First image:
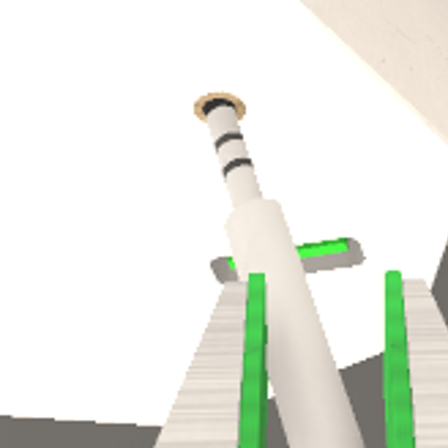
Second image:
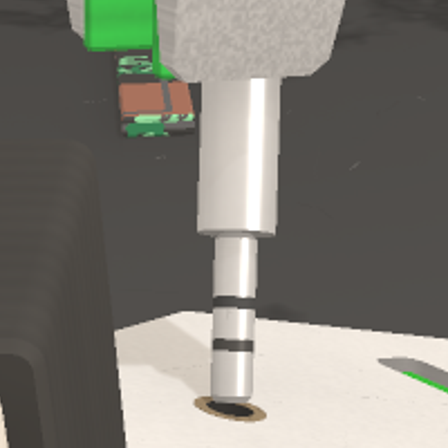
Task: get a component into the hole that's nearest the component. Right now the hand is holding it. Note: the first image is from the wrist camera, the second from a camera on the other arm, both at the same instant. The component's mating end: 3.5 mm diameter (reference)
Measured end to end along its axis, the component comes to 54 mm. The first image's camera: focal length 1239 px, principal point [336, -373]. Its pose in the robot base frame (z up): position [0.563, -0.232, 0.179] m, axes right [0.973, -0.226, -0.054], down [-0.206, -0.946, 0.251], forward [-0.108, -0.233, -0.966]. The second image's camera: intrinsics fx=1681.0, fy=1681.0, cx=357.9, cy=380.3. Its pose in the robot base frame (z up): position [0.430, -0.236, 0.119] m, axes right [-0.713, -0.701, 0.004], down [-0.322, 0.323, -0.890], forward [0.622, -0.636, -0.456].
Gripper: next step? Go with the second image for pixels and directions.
Tilt the component's back end 10 degrees right and 16 degrees toward the camera, pivoting on its tip. Then guide it straight in.
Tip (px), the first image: [219, 112]
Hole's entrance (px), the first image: [219, 109]
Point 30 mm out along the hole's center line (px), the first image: [199, 374]
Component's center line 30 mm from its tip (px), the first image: [299, 362]
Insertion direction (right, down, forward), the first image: [-0.02, -0.52, 0.85]
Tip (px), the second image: [231, 402]
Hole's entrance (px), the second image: [230, 409]
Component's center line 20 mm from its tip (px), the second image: [238, 161]
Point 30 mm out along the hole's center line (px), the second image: [304, 48]
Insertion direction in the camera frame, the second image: [-0.21, 0.95, 0.25]
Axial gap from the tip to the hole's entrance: 1 mm
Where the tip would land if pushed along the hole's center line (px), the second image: [229, 409]
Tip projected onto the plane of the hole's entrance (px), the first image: [219, 108]
